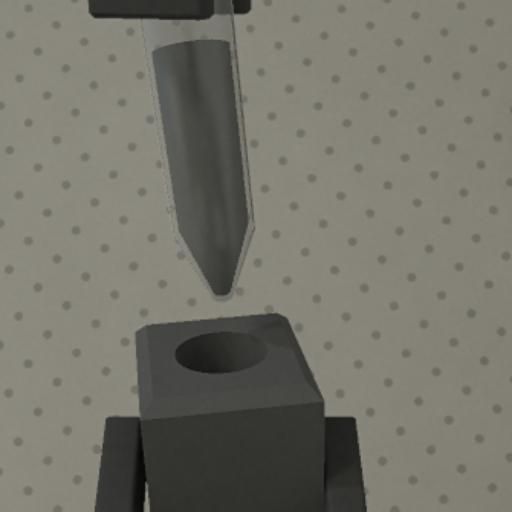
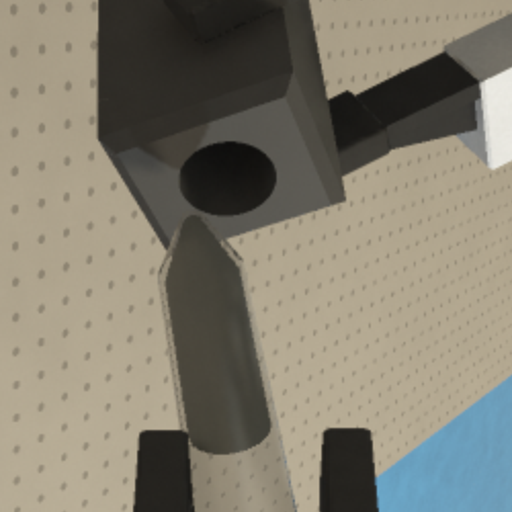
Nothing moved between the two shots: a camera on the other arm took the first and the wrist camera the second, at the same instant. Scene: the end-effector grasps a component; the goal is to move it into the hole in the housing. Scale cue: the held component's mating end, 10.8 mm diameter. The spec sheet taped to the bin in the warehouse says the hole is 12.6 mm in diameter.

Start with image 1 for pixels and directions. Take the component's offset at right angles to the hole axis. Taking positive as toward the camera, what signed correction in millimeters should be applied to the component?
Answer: +5 mm
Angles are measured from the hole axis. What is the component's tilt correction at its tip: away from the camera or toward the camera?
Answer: The tip needs 4° toward the camera.
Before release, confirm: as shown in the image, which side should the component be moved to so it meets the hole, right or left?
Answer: Left
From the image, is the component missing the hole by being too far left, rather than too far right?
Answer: No
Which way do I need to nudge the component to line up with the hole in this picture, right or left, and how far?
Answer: Left, 1 mm
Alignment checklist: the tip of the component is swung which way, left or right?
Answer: right
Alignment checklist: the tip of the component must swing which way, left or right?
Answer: left
